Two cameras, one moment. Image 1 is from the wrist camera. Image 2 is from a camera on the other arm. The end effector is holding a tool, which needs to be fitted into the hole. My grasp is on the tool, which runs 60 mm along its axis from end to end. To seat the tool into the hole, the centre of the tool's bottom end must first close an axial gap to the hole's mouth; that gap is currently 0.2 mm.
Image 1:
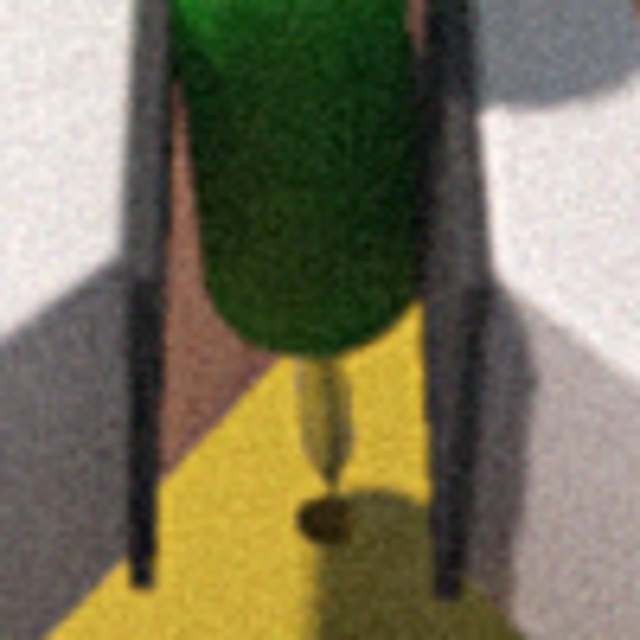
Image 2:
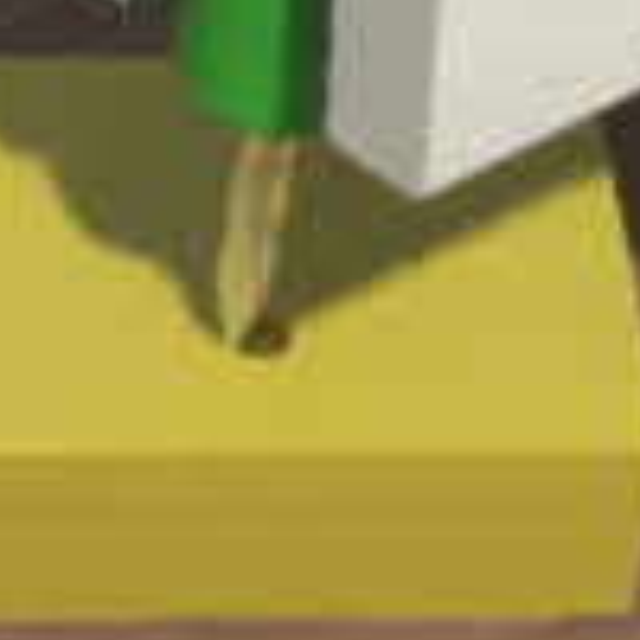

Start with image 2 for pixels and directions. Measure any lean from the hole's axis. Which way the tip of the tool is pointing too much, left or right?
It points too much to the left.
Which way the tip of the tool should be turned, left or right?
It should be turned to the right.
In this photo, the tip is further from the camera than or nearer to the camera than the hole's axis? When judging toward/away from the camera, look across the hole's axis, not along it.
Nearer
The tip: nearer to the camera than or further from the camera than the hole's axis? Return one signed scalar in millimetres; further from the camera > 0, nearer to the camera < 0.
-1.1
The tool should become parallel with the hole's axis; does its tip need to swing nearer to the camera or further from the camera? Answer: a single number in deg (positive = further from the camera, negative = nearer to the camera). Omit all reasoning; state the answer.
3
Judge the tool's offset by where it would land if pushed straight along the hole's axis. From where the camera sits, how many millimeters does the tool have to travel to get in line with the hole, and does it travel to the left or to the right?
1.5 mm, to the right
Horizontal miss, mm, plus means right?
-1.5 mm
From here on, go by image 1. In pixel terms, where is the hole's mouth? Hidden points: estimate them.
[325, 520]
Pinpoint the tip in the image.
[331, 489]
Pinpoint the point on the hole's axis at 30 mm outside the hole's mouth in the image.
[294, 126]
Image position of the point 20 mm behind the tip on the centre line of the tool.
[312, 260]
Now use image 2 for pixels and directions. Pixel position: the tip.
[231, 346]
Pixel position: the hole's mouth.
[260, 337]
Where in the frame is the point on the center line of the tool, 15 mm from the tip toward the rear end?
[269, 133]
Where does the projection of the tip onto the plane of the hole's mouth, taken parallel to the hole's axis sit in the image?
[231, 348]
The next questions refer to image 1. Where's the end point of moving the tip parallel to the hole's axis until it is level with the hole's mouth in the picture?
[331, 491]
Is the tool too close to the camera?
No.
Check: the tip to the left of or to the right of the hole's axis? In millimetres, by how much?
0.5 mm right
